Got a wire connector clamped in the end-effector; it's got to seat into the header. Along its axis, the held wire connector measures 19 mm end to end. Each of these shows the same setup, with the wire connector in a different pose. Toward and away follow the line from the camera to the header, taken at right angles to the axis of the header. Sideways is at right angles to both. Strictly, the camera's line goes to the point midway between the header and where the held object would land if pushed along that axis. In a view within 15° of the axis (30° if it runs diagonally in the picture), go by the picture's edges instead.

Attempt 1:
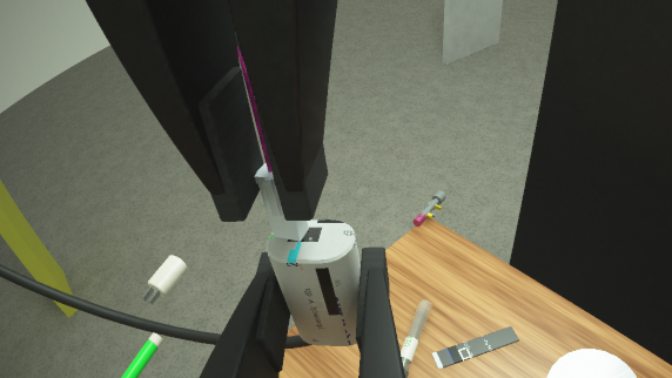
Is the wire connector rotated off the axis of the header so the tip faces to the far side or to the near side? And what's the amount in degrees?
1 degree to the near side

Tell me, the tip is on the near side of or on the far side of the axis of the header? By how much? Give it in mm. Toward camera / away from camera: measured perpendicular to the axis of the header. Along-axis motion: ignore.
1.7 mm to the far side

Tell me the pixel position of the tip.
[291, 233]

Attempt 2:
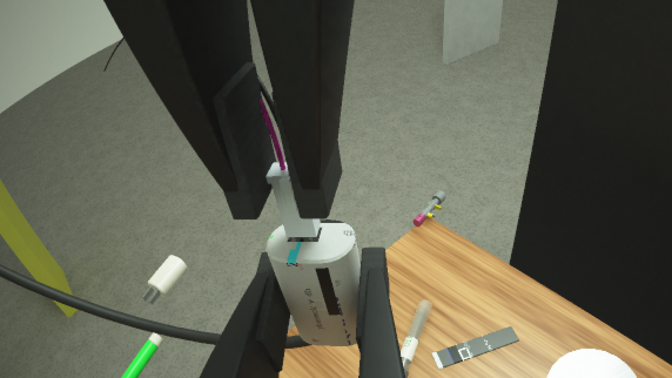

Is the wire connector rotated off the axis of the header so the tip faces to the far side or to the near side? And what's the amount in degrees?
0 degrees

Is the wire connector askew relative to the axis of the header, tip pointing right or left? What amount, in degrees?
0 degrees

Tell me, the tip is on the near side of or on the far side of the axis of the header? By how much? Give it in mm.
0.0 mm

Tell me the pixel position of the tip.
[303, 231]

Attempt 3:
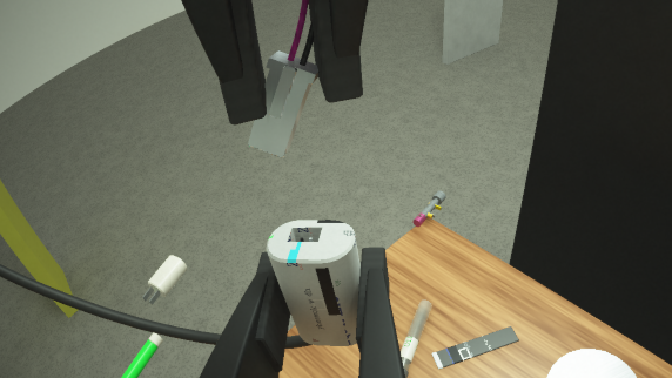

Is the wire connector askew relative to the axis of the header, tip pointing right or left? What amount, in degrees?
26 degrees left

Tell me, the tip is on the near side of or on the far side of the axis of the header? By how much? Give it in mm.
4.7 mm to the near side

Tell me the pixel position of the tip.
[268, 147]

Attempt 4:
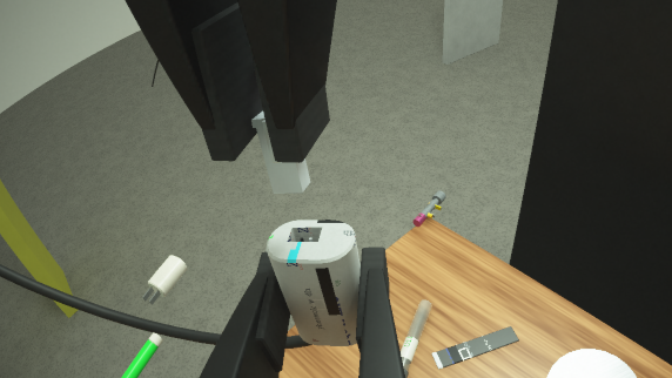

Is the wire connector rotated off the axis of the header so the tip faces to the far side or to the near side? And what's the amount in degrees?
9 degrees to the near side

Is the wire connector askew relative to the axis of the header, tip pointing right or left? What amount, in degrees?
1 degree right

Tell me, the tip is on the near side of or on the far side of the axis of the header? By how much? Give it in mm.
1.8 mm to the far side

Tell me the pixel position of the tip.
[292, 188]

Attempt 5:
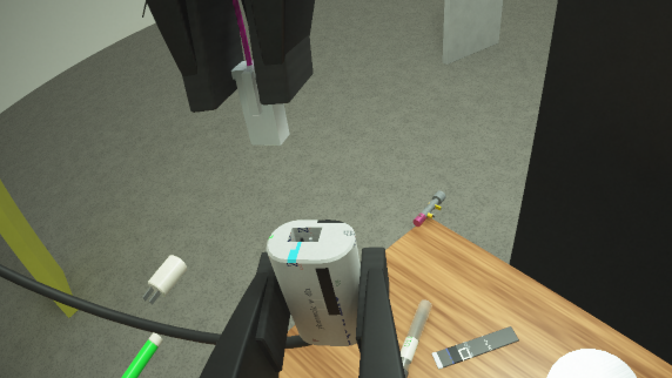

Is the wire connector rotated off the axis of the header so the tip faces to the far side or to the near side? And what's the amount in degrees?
0 degrees

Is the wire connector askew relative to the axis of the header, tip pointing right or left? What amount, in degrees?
0 degrees

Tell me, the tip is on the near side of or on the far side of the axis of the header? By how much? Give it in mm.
7.4 mm to the far side

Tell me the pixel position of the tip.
[270, 140]
